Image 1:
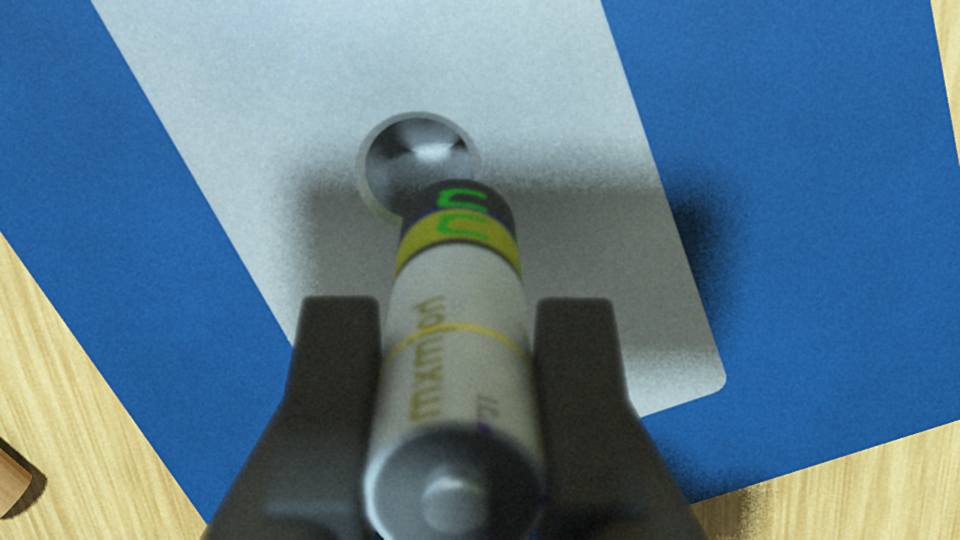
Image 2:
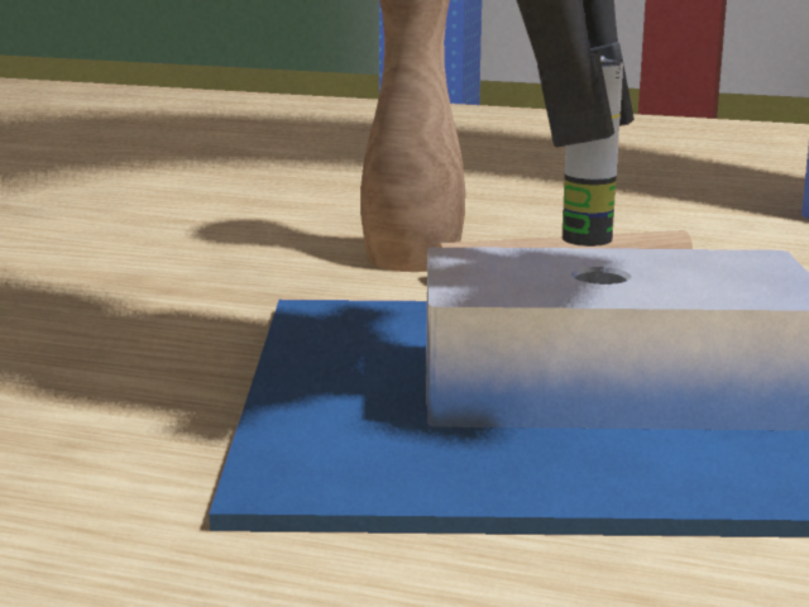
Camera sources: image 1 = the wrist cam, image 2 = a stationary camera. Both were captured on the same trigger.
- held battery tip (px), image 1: [458, 230]
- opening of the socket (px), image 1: [418, 173]
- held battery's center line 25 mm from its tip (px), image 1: [457, 332]
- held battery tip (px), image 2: [586, 240]
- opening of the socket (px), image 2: [601, 275]
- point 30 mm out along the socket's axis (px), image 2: [607, 173]
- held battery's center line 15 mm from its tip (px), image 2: [589, 188]
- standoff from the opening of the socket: 11.4 mm
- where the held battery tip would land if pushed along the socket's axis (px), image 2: [584, 279]
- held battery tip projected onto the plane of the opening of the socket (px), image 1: [458, 196]
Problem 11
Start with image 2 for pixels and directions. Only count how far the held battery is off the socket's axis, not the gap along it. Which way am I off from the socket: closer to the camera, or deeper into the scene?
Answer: Closer to the camera.
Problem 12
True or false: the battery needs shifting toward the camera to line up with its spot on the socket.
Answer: False
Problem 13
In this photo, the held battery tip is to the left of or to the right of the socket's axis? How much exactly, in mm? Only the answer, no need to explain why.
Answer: left, 4.6 mm
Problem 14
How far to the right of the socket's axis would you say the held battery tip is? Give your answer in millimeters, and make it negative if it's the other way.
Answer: -4.6
